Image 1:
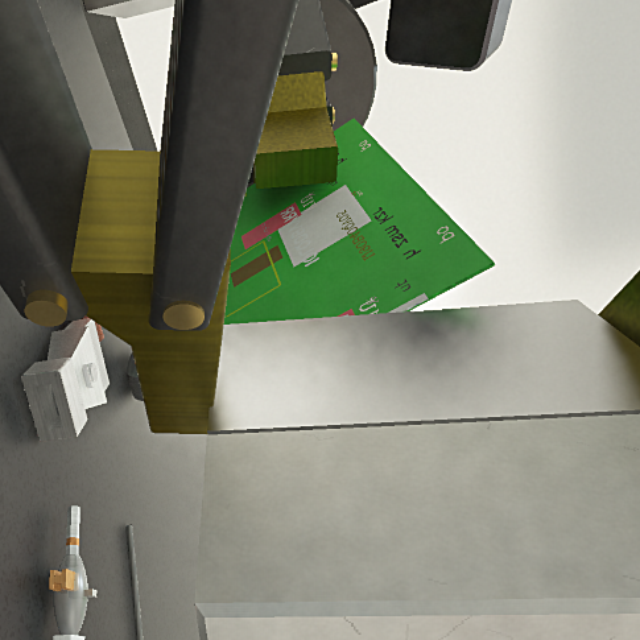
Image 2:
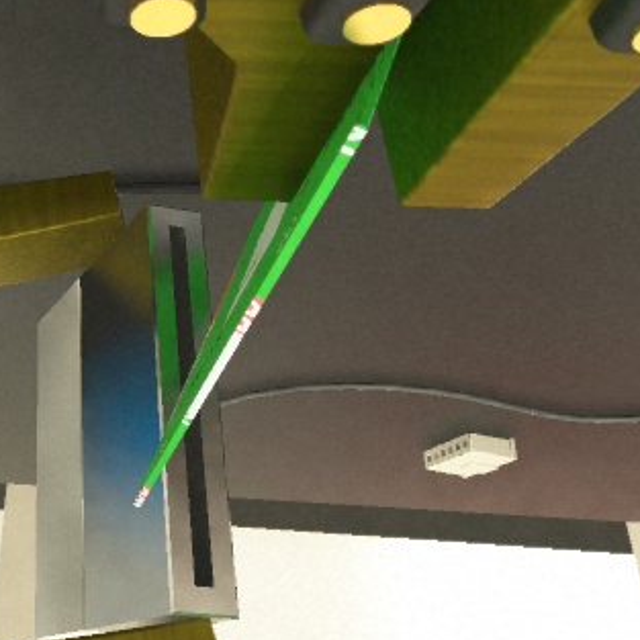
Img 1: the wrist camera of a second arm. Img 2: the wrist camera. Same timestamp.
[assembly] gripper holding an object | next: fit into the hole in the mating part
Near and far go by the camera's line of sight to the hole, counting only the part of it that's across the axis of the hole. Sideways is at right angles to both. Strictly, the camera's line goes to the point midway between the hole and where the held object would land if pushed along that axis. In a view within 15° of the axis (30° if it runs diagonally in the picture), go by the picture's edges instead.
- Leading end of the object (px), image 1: (357, 338)
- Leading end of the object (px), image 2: (201, 352)
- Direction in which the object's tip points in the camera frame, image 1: [0.06, 0.61, -0.79]
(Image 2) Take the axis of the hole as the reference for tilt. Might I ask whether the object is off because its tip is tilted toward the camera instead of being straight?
No
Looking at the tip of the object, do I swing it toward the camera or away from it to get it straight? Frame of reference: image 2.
Toward
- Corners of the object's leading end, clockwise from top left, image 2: (250, 232), (255, 234), (142, 499), (136, 496)
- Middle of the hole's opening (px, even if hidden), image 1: (387, 337)
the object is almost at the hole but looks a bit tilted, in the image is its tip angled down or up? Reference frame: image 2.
its tip is angled down.
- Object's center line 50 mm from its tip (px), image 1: (299, 224)
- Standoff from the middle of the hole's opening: 3 mm
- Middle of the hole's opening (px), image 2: (189, 388)
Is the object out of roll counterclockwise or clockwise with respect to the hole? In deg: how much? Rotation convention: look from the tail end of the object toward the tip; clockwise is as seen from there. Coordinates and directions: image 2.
Clockwise, 28 degrees
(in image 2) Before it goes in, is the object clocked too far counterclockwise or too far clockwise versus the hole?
clockwise
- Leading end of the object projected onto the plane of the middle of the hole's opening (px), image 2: (193, 358)
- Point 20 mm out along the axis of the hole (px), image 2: (250, 349)
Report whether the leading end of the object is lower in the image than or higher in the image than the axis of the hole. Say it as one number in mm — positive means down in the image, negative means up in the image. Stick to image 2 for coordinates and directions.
-3
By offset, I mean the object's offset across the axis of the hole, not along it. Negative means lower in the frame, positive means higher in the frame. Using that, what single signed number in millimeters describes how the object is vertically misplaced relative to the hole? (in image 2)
+3 mm
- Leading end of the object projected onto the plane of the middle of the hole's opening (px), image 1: (360, 345)
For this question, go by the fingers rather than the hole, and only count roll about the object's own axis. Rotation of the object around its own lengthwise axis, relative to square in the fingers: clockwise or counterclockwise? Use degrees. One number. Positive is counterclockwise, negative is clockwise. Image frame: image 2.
-27
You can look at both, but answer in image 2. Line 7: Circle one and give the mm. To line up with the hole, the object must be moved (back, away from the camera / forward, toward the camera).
Forward, toward the camera, 4 mm
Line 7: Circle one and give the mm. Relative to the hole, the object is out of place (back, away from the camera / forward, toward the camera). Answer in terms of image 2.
Back, away from the camera, 4 mm
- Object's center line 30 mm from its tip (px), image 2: (256, 253)
